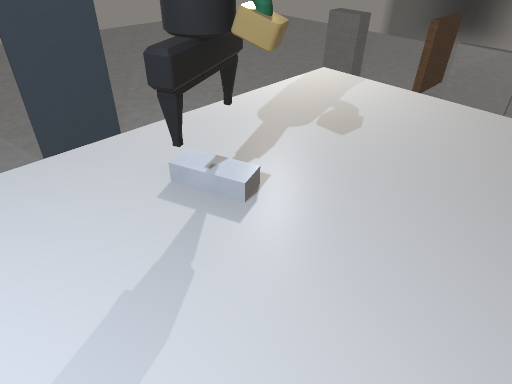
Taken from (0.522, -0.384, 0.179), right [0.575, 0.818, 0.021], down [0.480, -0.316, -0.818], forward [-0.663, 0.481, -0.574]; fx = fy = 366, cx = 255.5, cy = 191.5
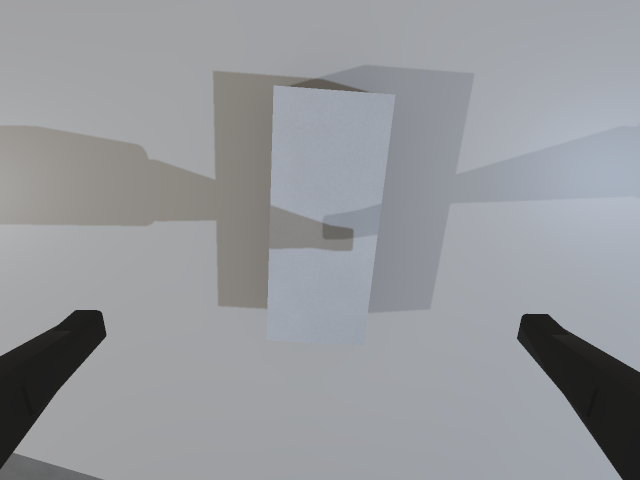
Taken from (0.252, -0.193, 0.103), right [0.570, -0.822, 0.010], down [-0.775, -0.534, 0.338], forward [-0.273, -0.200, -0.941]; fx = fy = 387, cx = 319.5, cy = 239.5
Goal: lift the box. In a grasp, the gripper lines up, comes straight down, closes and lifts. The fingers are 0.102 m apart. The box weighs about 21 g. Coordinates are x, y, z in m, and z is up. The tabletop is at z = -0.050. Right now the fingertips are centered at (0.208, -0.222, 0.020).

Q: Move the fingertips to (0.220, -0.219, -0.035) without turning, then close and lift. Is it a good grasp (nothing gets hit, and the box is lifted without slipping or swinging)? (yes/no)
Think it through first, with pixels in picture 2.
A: Open fingertips: (184, 216) and (459, 219)
Their height above the table: 0.015 m
Way in: clear.
The fingers overlap it by 0.009 m from their tips.
Width at the pads: 0.038 m
Once gripped, the pads press on it head-on.
Weight: about 21 g
Center of mass: (323, 220), 0.002 m horizontally from the middle of where it's gripped
The pads can hold that.
Answer: yes

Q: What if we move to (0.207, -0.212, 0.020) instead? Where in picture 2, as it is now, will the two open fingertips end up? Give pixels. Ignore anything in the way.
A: (60, 305) and (482, 308)
